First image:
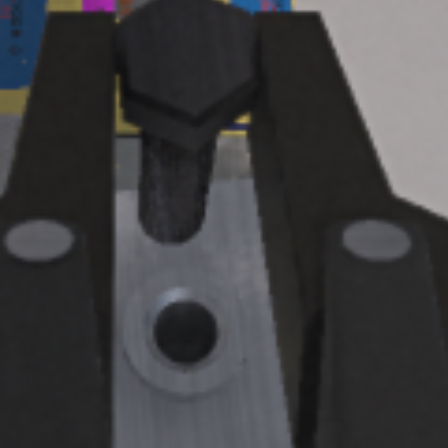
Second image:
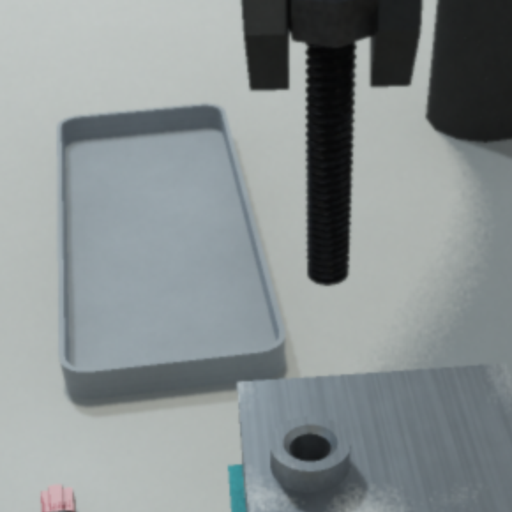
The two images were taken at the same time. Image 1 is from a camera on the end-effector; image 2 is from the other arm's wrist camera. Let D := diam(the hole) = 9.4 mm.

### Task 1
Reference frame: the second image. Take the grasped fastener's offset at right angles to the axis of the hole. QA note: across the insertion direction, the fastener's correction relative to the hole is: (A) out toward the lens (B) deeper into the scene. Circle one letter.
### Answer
B
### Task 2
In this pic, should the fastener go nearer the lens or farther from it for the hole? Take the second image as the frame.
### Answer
Farther
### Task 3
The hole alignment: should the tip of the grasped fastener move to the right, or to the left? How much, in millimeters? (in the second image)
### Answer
left, 3 mm
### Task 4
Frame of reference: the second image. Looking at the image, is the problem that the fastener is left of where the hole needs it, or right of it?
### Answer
It's right of it.
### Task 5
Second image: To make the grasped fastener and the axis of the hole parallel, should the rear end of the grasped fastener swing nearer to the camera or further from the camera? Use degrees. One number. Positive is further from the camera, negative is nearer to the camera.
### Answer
0
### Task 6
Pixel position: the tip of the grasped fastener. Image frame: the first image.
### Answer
[171, 214]
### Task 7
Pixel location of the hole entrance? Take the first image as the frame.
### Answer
[185, 329]
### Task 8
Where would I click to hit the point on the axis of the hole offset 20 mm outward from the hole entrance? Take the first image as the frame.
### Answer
[189, 293]
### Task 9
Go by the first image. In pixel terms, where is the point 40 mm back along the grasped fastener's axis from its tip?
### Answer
[184, 83]
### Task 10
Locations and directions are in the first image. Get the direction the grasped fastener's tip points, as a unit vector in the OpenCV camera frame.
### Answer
[0.00, 0.44, 0.90]
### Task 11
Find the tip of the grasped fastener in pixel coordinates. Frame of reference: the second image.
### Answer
[327, 274]
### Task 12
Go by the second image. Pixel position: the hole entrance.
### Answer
[310, 442]
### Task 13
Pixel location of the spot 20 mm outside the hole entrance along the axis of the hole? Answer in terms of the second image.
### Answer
[311, 370]
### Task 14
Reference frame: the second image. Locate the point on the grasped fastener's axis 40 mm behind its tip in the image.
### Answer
[331, 37]
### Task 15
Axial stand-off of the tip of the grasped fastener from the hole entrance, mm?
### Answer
44 mm
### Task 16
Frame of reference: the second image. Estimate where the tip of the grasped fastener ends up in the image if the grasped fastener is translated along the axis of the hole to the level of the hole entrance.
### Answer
[322, 452]
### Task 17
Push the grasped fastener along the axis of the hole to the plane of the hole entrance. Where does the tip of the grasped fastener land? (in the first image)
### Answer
[166, 307]
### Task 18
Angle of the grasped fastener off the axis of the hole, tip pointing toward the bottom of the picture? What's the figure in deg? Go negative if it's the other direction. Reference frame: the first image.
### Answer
0
